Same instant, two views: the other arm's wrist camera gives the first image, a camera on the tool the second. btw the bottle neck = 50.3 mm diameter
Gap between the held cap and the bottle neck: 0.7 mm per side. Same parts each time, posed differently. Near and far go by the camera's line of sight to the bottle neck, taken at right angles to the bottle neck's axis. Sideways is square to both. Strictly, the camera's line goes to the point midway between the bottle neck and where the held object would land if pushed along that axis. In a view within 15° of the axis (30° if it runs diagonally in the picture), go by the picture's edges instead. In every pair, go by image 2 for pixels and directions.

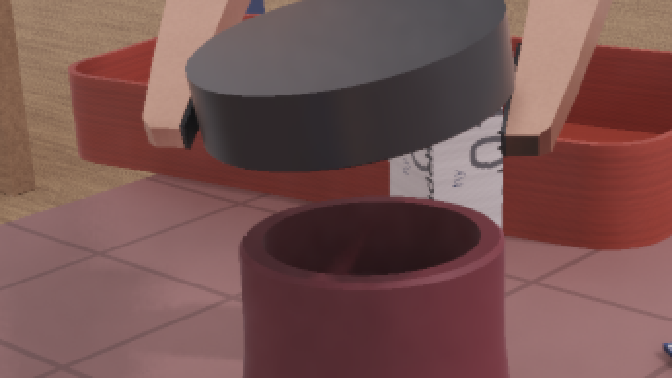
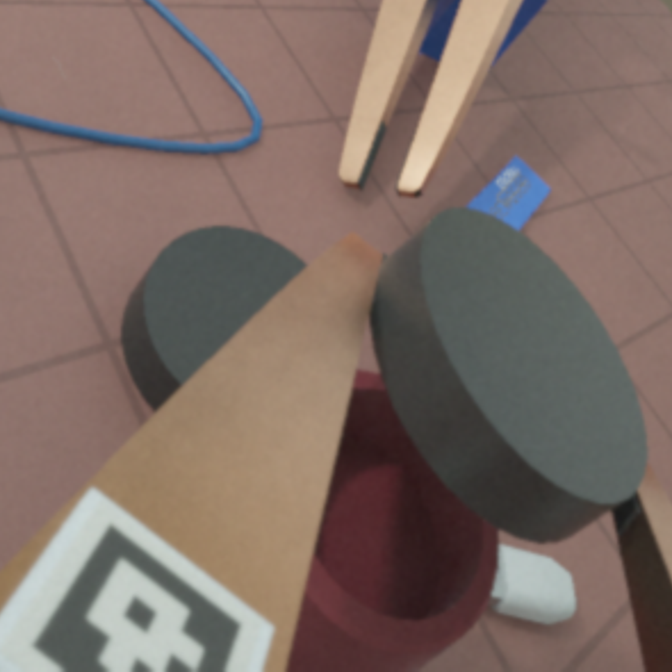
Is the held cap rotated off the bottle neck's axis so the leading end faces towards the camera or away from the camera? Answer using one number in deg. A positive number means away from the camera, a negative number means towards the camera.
-9

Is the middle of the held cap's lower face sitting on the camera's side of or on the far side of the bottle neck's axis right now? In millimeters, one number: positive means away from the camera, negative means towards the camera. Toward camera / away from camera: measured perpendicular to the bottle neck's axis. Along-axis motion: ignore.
7.6

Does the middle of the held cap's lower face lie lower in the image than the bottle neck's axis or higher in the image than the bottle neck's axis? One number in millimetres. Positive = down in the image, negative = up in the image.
-3.2
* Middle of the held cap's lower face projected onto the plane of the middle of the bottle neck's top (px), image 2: (404, 457)

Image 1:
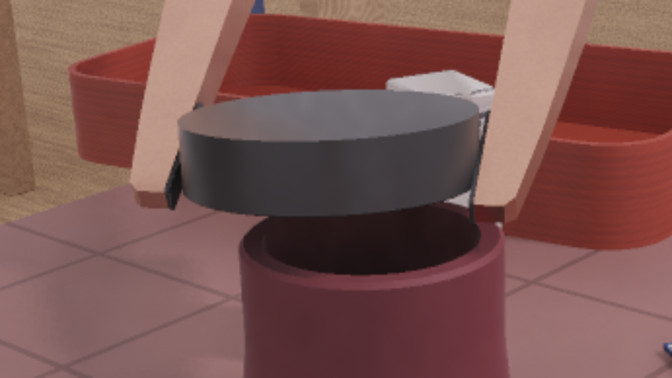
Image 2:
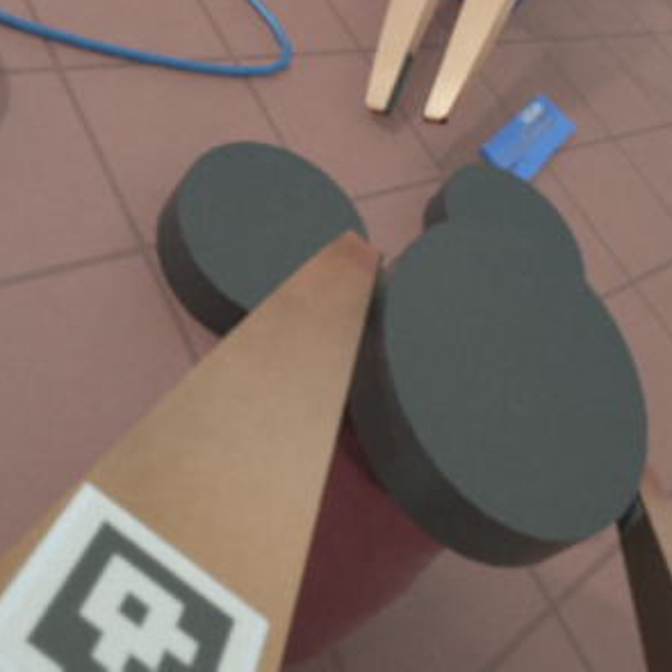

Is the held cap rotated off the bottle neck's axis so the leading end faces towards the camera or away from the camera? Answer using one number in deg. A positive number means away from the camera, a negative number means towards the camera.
5

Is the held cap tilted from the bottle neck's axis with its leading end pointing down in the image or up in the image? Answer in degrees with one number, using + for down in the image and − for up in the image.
-3

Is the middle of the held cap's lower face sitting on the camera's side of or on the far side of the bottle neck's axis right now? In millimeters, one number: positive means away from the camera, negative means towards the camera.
0.1

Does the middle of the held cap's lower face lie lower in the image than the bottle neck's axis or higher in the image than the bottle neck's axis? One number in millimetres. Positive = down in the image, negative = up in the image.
8.5
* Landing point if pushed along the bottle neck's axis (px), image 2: (451, 418)

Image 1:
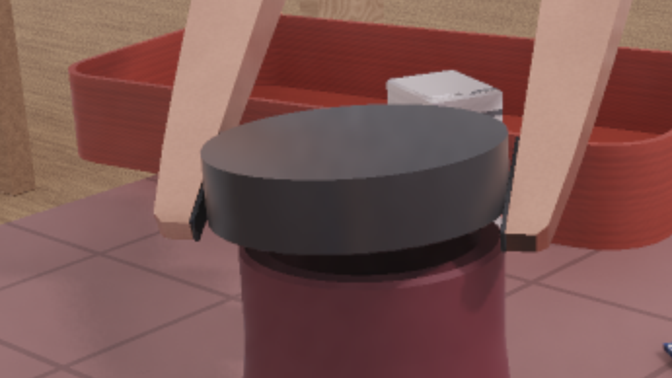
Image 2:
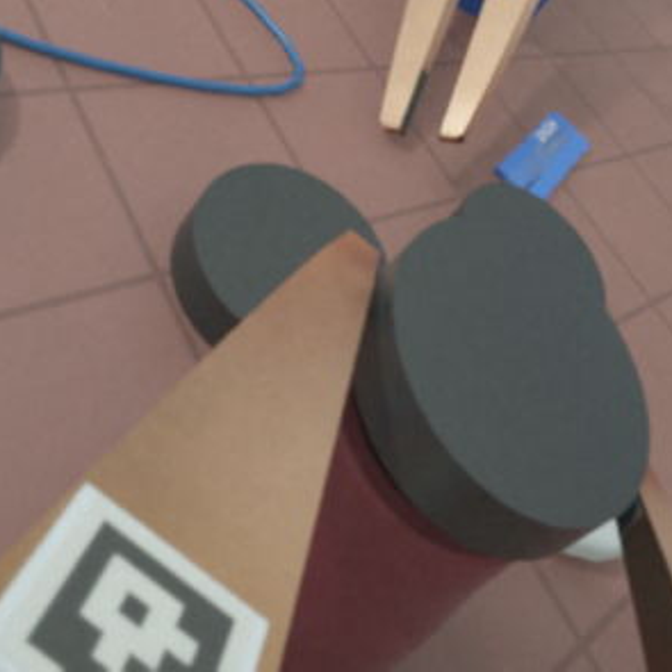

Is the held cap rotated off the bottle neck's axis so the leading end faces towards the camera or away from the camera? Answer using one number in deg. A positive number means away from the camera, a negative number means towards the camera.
1

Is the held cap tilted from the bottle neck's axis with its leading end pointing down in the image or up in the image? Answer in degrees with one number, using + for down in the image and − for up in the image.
-3

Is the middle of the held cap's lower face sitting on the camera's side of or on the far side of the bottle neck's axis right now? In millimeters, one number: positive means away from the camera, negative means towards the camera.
3.0
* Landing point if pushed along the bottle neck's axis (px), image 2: (463, 408)

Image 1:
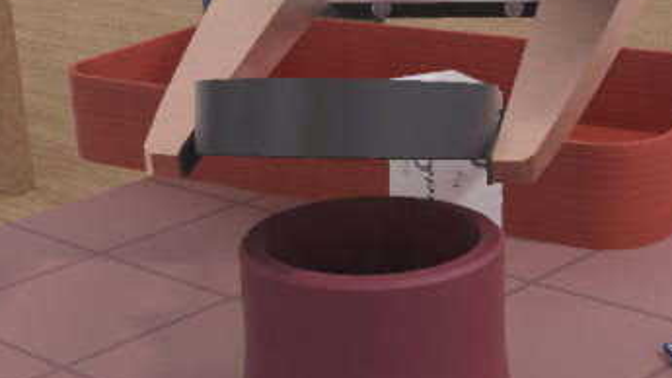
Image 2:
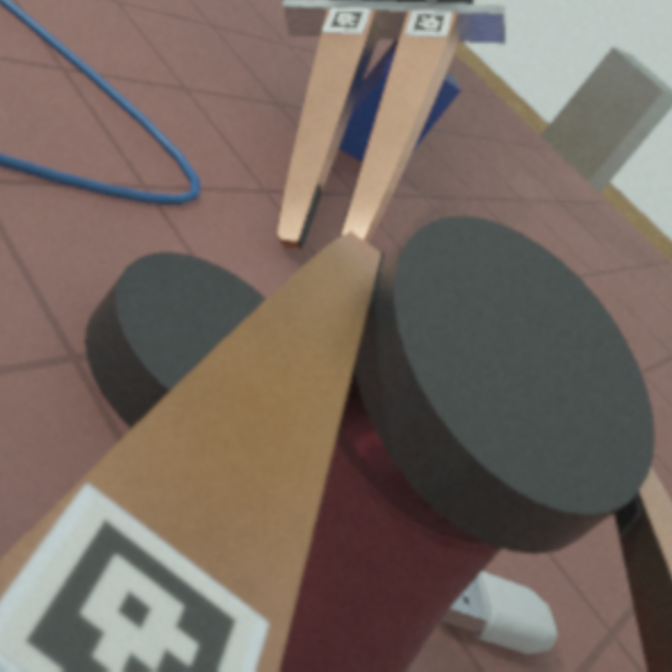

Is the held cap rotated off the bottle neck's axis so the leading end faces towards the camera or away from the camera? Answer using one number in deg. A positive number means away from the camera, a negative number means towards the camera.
15

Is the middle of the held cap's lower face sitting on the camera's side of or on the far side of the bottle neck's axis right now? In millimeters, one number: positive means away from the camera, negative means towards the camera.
-1.1

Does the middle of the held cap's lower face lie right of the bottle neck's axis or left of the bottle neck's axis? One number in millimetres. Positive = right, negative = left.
5.5
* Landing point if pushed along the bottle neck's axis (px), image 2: (436, 446)

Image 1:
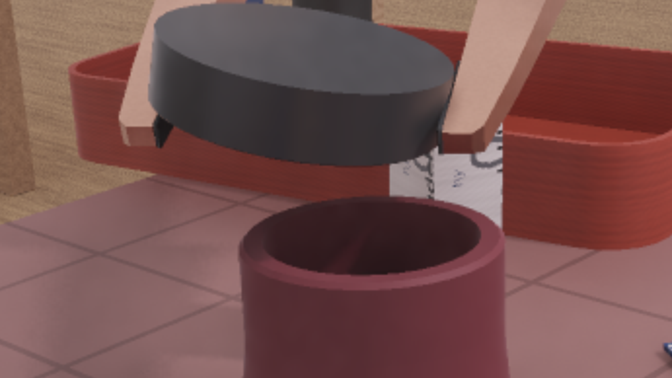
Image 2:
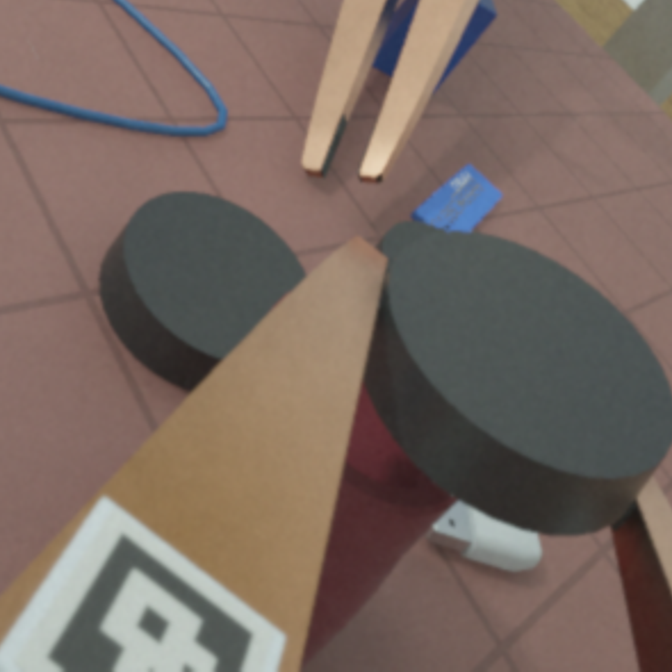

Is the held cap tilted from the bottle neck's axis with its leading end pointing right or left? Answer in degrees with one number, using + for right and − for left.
11

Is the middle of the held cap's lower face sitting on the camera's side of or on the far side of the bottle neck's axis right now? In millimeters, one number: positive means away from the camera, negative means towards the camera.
-2.9

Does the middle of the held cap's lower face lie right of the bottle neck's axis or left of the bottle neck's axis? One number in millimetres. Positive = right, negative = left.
17.1
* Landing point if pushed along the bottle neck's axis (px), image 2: (432, 463)

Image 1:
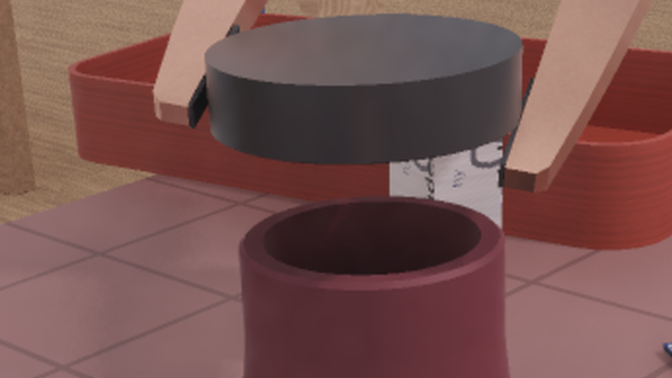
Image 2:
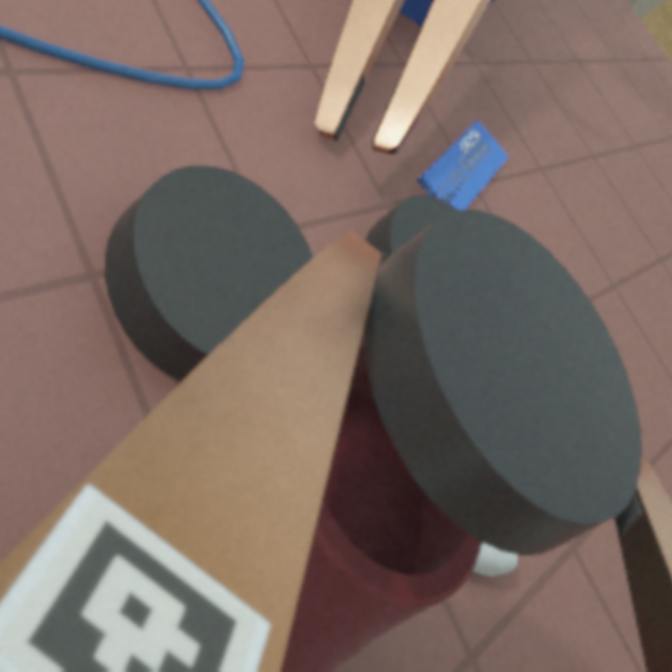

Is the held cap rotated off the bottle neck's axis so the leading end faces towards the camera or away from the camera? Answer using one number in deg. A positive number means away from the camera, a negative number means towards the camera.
0

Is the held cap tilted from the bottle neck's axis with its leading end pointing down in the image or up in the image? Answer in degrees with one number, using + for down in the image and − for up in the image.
0

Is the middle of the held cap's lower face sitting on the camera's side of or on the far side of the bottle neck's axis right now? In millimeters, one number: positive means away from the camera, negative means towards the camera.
2.2

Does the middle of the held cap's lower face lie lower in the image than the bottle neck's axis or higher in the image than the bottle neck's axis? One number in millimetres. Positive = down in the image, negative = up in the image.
-1.4
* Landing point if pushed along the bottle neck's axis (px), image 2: (396, 440)
